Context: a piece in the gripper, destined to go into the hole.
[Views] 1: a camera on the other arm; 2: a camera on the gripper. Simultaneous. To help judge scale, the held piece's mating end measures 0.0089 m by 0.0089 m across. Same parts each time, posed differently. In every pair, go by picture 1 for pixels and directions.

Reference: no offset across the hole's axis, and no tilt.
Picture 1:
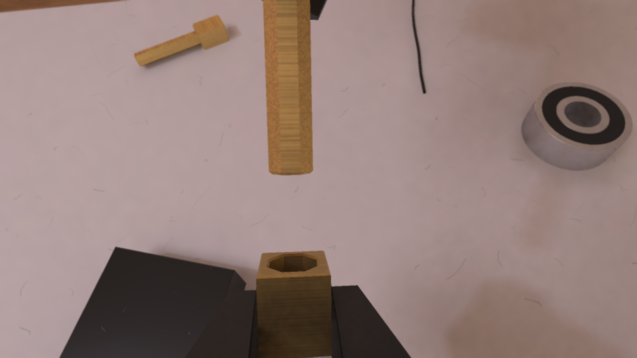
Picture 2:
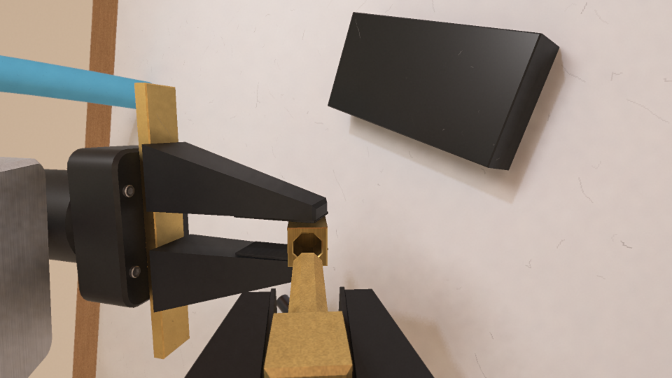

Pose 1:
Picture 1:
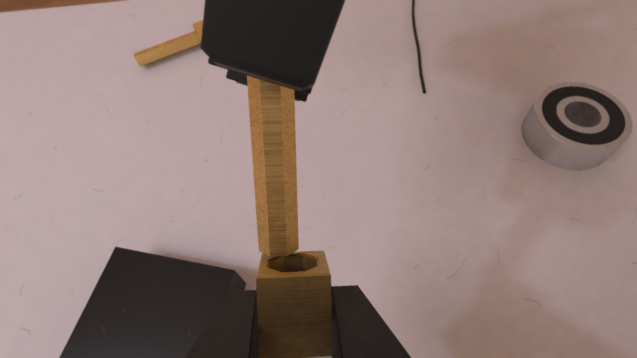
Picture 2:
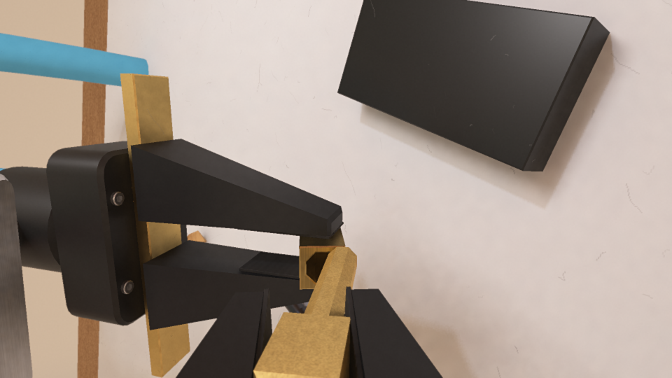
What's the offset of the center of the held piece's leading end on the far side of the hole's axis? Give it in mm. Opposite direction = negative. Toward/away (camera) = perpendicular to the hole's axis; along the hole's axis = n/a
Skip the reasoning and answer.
6
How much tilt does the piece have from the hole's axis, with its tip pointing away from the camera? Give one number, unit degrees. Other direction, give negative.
12
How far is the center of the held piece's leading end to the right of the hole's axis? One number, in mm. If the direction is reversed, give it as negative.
-3
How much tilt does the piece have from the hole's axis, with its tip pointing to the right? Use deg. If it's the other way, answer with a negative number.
1
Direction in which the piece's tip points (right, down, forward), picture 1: [0.01, 0.94, 0.33]

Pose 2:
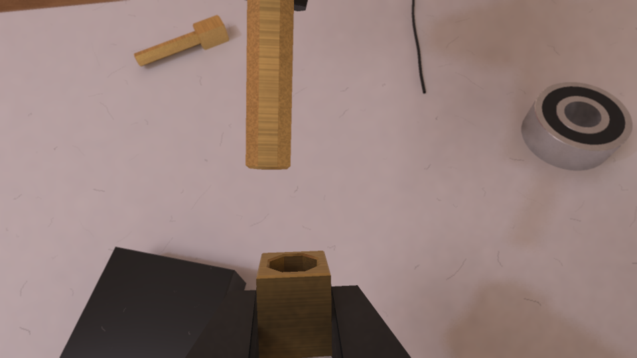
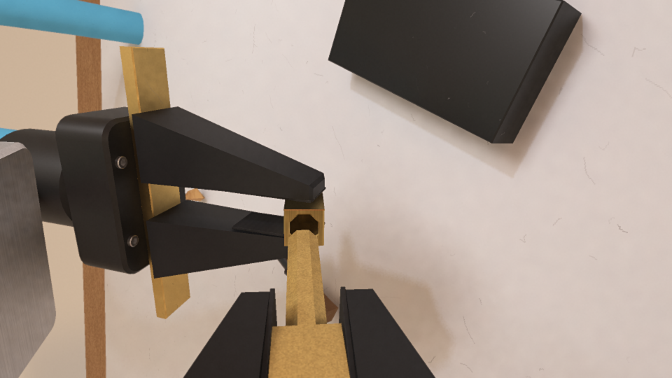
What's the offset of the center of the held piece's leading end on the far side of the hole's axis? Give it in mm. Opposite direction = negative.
0
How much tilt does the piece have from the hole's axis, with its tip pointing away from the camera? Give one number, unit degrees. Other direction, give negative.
-2
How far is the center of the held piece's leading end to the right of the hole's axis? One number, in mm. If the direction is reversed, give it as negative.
-5
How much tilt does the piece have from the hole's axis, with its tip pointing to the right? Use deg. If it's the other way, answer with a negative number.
-3
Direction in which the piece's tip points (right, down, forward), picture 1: [-0.03, 0.99, 0.10]

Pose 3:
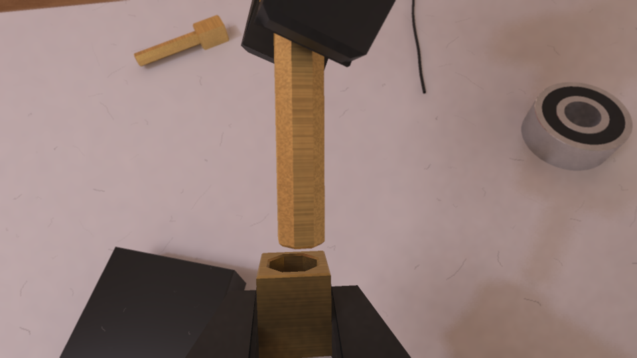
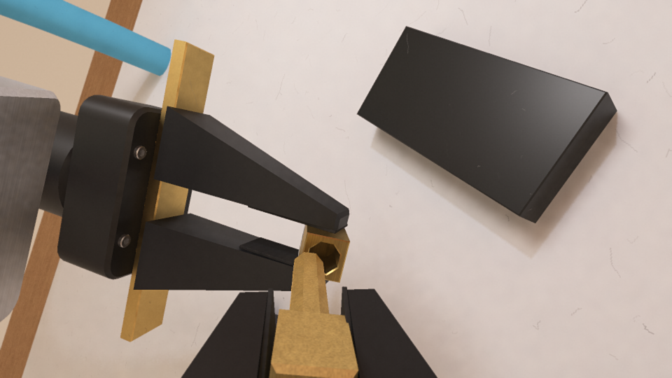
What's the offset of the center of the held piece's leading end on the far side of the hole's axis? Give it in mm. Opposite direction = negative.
-5
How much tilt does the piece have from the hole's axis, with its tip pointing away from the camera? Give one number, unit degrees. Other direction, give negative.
0
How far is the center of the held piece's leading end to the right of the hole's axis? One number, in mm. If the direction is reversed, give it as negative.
2
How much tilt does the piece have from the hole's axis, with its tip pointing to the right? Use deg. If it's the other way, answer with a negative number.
-1
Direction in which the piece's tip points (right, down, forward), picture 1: [0.01, 0.99, 0.13]

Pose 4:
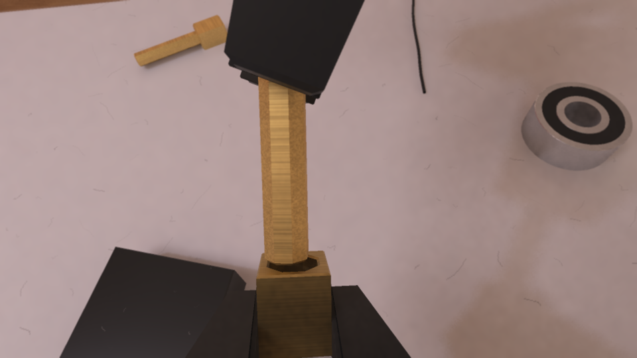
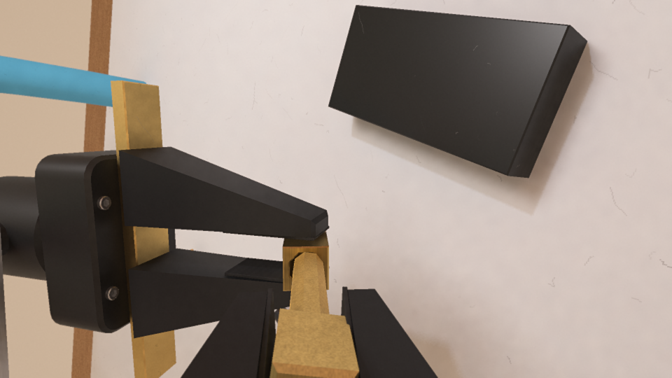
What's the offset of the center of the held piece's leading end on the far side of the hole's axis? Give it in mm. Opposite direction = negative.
1
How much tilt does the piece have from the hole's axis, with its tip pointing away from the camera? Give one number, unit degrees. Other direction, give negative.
0
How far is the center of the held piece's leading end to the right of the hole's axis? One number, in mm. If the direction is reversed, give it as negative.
-1
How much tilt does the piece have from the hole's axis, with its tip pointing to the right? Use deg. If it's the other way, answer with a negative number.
0
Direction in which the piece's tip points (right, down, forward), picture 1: [0.02, 0.99, 0.13]

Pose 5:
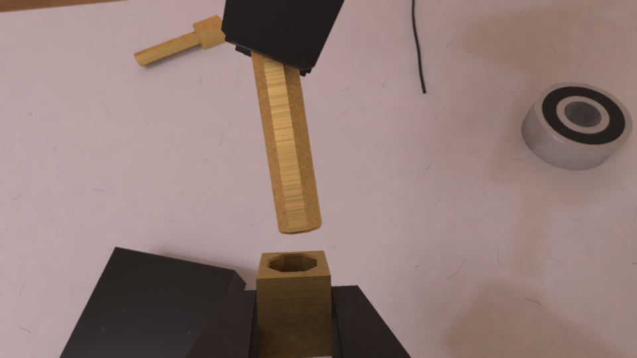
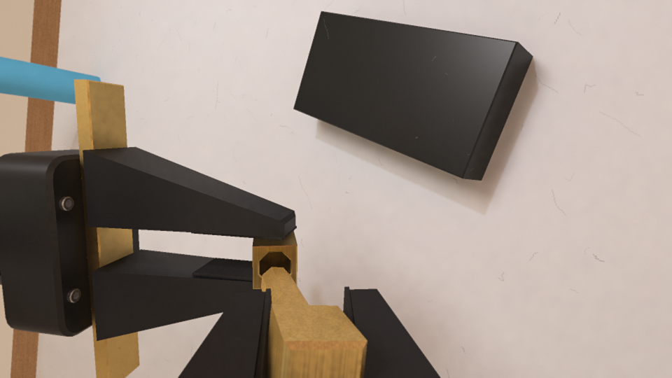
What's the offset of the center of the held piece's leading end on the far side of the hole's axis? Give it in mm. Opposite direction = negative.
0
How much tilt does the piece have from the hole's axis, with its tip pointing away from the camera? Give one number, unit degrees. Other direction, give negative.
-5
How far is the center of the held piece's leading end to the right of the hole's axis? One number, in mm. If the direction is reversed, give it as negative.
2
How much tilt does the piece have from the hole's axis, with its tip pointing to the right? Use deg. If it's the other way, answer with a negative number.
7
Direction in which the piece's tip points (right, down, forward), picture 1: [0.15, 0.99, 0.05]
